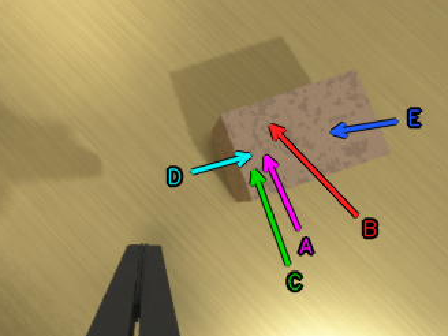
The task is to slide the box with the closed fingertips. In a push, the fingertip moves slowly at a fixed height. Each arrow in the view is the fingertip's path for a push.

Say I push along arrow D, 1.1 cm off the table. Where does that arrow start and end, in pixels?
From (193, 171) to (248, 155)

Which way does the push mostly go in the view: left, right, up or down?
right

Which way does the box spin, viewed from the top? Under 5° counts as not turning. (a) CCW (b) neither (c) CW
b
